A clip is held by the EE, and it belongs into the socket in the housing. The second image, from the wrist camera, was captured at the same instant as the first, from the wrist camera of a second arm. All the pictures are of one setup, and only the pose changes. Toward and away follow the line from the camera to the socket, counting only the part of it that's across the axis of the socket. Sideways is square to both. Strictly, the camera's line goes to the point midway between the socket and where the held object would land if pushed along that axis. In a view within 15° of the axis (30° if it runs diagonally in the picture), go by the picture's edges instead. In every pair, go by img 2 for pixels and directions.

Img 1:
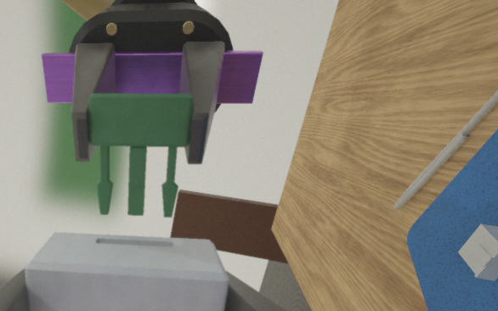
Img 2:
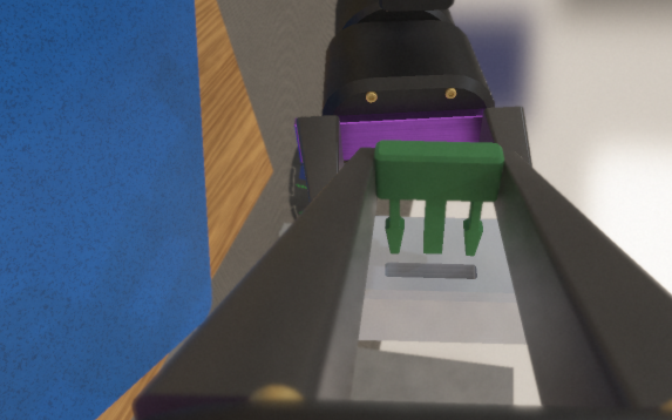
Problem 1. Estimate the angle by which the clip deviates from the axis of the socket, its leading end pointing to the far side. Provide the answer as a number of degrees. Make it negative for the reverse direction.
0

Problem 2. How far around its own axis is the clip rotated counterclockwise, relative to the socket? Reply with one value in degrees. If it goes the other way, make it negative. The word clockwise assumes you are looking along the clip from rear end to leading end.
0

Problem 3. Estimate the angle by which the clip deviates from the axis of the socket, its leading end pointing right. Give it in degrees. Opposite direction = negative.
0

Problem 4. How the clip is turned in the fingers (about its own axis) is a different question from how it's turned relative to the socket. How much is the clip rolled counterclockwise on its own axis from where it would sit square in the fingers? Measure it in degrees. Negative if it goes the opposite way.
0

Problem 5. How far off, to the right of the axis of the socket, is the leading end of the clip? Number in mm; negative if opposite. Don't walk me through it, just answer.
0.0
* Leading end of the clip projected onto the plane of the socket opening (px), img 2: [430, 270]
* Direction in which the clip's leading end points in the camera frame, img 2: [-0.02, 0.79, 0.61]

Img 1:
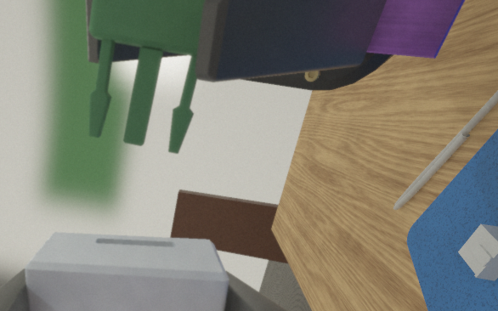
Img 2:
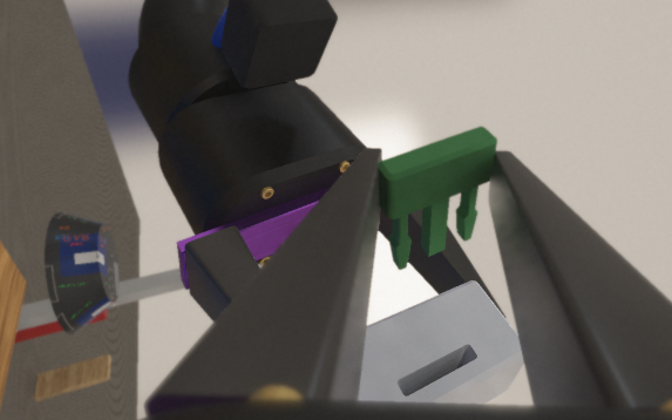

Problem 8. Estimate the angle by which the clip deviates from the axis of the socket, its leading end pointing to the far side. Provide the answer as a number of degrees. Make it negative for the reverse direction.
6

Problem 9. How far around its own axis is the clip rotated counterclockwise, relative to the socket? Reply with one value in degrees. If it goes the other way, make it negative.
-2

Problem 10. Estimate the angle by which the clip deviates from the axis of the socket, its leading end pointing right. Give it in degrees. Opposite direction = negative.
9

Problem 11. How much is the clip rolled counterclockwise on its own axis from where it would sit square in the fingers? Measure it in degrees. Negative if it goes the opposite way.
30

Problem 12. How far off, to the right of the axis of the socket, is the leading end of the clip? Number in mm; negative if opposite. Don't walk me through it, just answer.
-13.6
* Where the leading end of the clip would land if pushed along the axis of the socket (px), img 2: [409, 318]
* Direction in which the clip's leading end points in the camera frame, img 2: [-0.02, 0.79, 0.61]

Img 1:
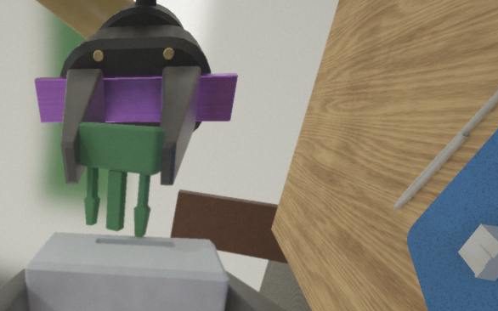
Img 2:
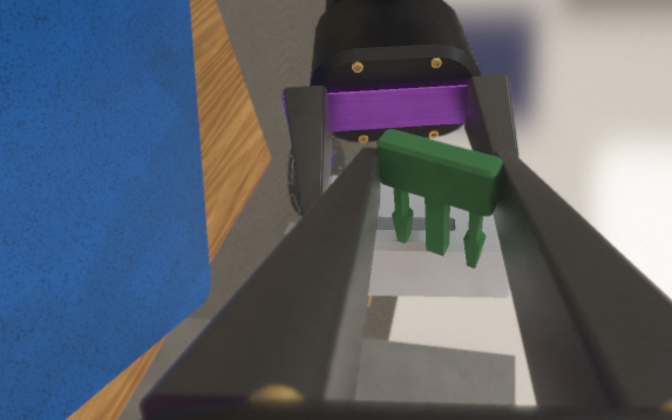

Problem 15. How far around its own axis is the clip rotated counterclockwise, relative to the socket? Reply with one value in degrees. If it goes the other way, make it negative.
-24

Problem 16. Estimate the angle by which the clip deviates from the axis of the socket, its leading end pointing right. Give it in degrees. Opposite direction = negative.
2

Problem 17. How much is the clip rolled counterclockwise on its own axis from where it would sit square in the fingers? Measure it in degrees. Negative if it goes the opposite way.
-24

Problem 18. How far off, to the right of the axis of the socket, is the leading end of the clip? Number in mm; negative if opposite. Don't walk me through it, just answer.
8.2
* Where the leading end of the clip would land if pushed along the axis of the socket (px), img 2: [437, 251]
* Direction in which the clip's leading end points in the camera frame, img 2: [0.04, 0.79, 0.61]

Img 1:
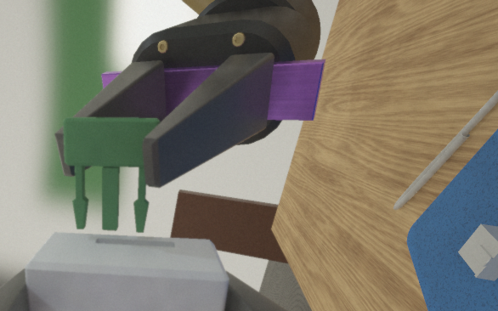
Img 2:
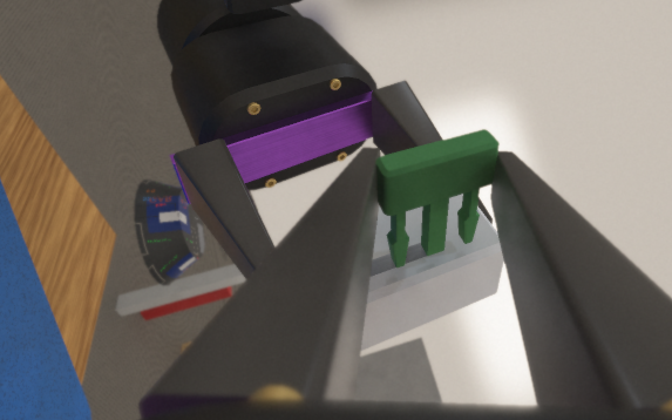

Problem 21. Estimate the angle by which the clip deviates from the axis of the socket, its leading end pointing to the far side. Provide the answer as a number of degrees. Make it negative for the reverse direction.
0

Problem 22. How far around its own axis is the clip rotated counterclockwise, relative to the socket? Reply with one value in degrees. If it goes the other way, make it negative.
-1

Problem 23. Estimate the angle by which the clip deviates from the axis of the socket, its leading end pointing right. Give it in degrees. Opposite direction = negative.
0

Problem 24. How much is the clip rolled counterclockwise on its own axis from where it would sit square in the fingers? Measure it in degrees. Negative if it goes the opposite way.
25

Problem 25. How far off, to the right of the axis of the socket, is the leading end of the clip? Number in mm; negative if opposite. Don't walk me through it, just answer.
9.4
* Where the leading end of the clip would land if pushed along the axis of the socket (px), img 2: [432, 256]
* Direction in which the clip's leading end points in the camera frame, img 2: [-0.02, 0.79, 0.61]

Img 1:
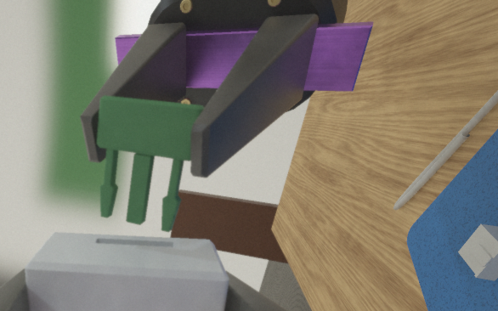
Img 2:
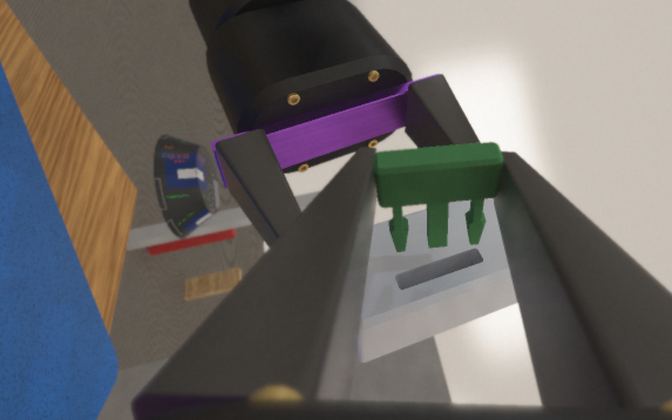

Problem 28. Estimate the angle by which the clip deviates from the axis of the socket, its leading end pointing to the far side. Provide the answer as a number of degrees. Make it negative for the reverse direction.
2

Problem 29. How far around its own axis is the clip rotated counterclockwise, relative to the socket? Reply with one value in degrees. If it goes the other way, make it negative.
-17

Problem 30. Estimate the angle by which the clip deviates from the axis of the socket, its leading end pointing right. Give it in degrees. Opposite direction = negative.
5

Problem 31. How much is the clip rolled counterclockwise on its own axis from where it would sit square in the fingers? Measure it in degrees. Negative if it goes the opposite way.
6

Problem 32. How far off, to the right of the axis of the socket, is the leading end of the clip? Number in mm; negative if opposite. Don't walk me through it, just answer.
-2.2
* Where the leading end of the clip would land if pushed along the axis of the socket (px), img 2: [434, 257]
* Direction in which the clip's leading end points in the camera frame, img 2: [0.03, 0.71, 0.70]
